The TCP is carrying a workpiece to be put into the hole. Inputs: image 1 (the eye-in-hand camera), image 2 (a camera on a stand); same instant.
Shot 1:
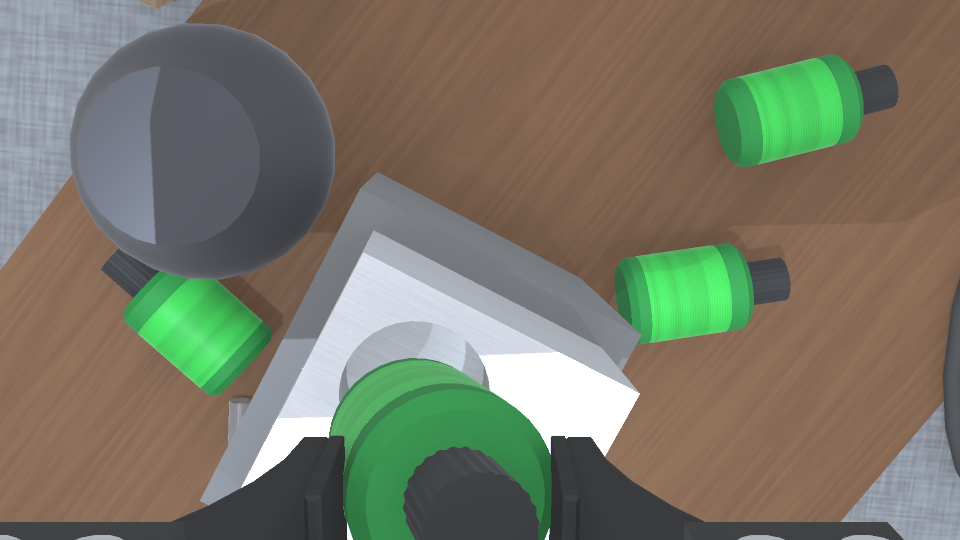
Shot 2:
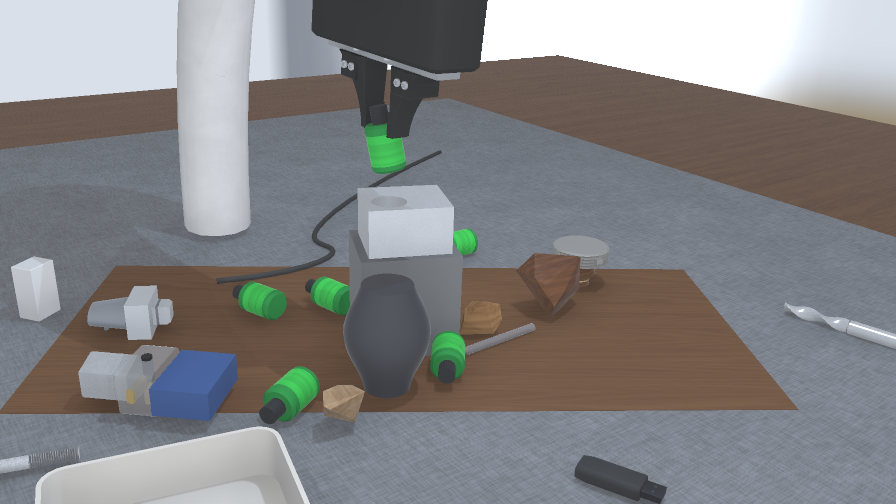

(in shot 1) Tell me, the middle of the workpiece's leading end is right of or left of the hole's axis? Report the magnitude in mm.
0 mm
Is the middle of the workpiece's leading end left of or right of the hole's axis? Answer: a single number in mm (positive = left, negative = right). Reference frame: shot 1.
0
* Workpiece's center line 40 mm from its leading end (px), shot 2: (379, 114)
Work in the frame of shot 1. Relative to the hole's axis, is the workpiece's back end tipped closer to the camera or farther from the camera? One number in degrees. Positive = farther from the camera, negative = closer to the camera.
-7
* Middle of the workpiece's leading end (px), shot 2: (389, 169)
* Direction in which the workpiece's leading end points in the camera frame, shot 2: [0.16, 0.93, 0.33]
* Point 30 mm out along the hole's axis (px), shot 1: (413, 452)
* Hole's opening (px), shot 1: (414, 395)
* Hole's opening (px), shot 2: (389, 201)
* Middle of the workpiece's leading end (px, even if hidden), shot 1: (411, 439)
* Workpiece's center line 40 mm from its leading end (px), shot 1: (468, 515)
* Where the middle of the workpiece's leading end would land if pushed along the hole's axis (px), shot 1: (412, 395)
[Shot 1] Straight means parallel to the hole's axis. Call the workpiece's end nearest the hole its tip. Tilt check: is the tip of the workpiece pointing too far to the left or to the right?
left
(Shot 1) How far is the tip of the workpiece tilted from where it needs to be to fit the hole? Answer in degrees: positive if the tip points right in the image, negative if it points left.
-9°
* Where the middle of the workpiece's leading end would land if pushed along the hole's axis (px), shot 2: (389, 201)
